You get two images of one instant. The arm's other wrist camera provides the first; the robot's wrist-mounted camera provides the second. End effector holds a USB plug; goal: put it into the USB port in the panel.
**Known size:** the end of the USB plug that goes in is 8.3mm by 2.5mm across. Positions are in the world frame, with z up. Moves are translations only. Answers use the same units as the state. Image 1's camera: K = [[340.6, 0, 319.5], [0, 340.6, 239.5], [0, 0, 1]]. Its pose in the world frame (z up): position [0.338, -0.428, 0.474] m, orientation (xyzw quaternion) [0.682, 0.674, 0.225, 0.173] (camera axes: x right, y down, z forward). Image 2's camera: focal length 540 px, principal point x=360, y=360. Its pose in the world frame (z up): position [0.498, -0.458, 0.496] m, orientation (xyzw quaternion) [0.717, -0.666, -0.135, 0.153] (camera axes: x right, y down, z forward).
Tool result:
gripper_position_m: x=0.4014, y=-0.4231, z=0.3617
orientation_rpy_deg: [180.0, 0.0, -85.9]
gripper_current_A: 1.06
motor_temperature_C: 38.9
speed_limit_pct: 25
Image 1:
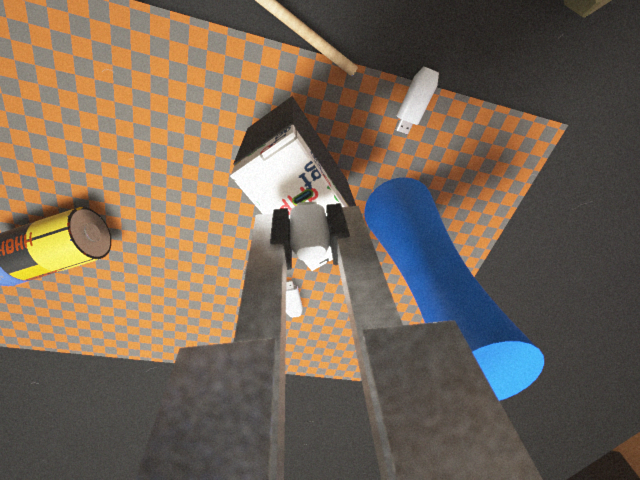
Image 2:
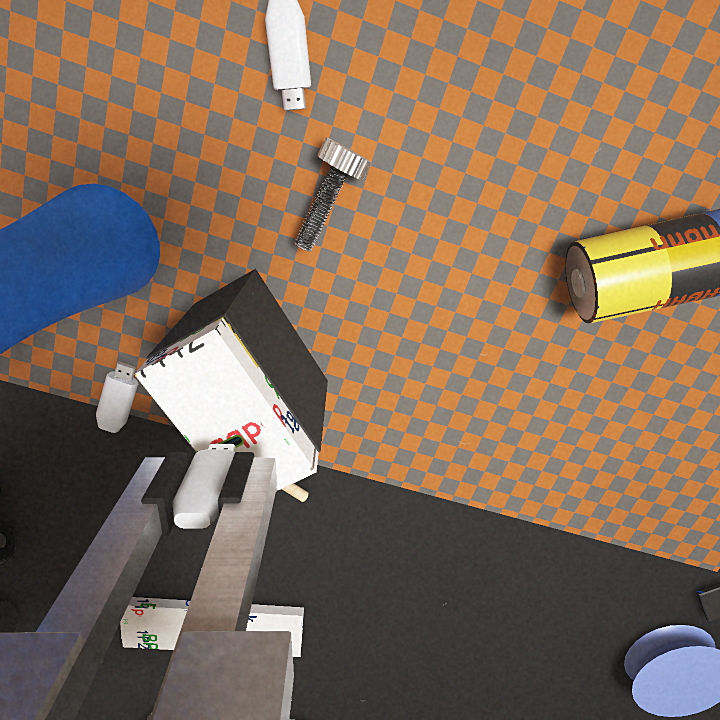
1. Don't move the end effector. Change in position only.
x=0.0000, y=0.0000, z=0.0000
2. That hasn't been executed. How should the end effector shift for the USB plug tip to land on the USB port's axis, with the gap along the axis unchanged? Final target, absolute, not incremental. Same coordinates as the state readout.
x=0.4000, y=-0.4247, z=0.3617
